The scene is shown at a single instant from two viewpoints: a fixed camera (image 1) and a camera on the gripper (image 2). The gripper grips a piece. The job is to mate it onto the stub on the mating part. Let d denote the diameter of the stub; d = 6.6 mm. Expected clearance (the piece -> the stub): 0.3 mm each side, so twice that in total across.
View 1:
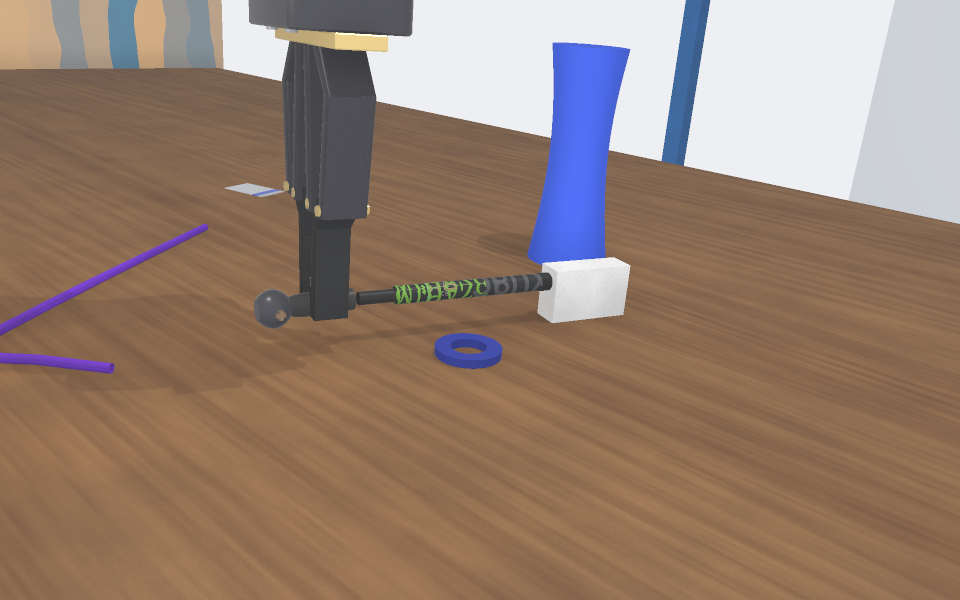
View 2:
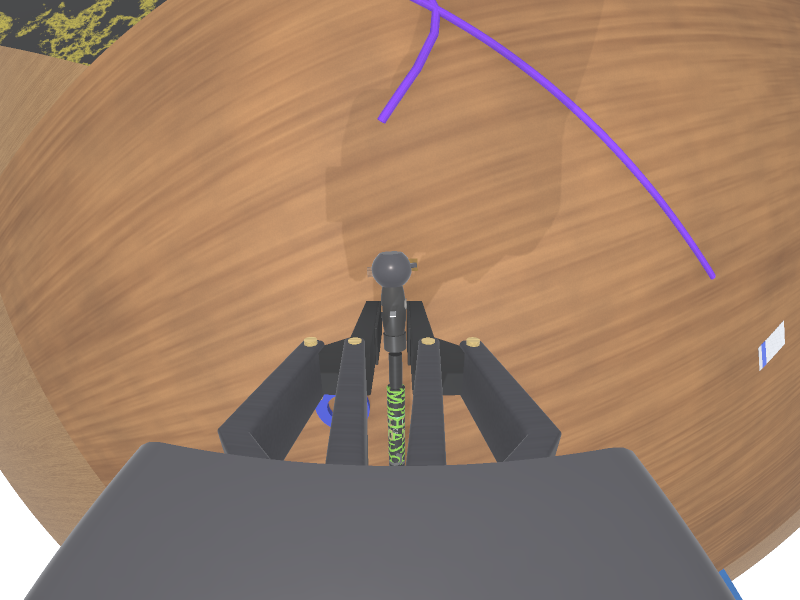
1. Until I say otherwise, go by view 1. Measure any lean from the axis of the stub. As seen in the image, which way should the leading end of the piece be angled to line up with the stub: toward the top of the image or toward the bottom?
bottom
